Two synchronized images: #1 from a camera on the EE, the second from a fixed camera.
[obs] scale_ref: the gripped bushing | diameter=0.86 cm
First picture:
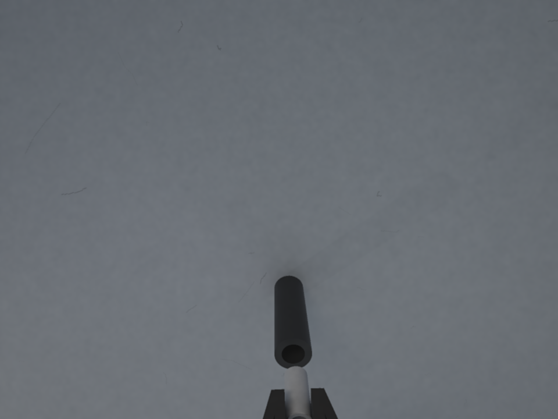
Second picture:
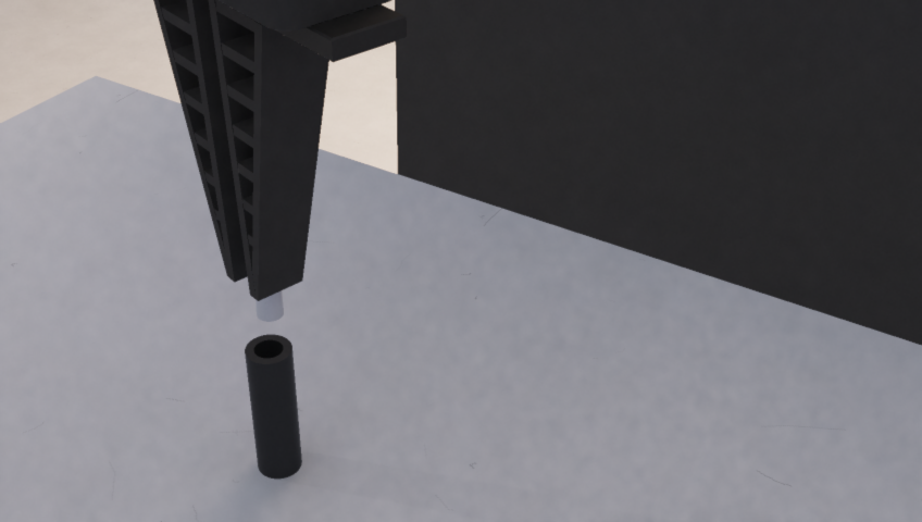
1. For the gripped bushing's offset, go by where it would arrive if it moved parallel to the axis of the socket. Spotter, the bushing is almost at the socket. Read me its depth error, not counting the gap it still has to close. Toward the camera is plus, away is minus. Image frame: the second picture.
-1 mm
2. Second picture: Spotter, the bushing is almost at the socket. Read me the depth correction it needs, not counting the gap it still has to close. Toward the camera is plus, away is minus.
+1 mm
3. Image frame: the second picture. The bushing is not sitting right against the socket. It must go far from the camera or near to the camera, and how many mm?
Near to the camera, by 1 mm.
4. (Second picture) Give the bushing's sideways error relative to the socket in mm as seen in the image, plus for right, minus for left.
+2 mm
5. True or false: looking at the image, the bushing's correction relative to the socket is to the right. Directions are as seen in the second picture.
False
